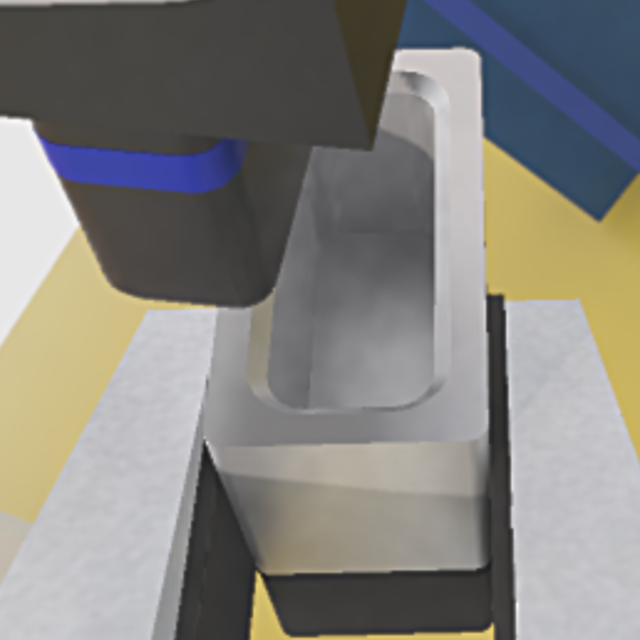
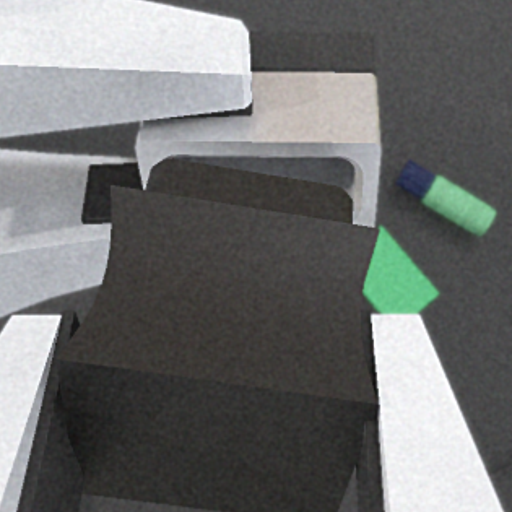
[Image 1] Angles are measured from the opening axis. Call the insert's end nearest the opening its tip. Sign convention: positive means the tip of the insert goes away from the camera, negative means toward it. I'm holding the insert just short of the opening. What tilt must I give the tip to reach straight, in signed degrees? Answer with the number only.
-3
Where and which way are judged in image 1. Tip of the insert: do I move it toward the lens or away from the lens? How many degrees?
Toward the lens, 3°
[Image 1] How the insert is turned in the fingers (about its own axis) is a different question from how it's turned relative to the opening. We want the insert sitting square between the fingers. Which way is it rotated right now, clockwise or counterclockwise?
Right now it's rotated clockwise, by 8°.
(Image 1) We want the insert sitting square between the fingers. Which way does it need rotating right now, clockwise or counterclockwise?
It needs rotating counterclockwise, by 8°.
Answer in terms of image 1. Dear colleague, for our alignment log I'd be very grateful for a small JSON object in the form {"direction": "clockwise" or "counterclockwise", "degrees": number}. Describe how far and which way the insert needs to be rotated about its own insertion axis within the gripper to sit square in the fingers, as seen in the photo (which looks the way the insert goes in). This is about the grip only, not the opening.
{"direction": "counterclockwise", "degrees": 8}
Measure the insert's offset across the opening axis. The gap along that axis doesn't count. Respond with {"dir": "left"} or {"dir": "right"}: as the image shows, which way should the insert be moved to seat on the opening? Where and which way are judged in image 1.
{"dir": "right"}
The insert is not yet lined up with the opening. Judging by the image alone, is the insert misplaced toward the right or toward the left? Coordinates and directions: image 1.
Toward the left
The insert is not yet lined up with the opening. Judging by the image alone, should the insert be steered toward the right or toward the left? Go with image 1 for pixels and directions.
Toward the right
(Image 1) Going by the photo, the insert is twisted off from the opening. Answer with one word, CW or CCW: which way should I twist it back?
CCW
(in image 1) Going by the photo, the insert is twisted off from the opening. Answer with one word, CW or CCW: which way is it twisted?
CW
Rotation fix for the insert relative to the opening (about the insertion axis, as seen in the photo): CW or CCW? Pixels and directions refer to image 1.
CCW
